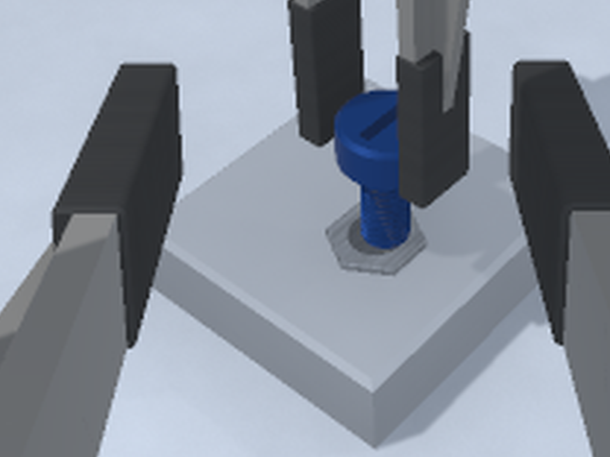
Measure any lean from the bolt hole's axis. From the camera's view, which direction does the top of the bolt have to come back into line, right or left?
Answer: Left
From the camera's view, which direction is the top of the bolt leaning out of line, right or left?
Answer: Right
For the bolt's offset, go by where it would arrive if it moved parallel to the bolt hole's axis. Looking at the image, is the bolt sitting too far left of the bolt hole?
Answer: No
